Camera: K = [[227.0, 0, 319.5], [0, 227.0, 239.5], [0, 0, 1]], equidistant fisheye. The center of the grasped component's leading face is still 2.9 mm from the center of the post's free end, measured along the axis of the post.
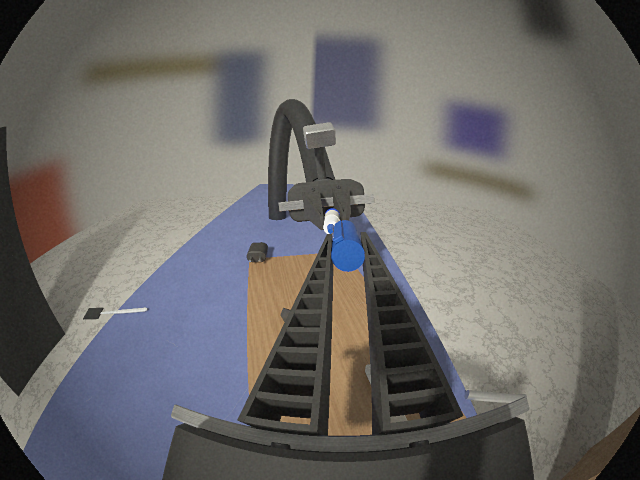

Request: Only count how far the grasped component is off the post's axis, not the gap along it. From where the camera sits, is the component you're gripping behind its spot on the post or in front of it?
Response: In front
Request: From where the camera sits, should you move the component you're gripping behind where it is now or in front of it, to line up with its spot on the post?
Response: Behind
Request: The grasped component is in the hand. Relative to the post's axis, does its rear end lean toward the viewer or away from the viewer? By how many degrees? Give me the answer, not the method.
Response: toward, 4°
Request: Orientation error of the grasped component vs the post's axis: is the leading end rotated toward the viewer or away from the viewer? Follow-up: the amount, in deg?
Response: away, 4°
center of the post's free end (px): [330, 231]
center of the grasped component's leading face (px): [345, 231]
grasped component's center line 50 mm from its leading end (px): [347, 251]
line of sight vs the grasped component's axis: 13°
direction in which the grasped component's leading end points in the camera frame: [0.08, -0.26, 0.96]
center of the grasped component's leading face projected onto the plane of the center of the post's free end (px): [345, 230]
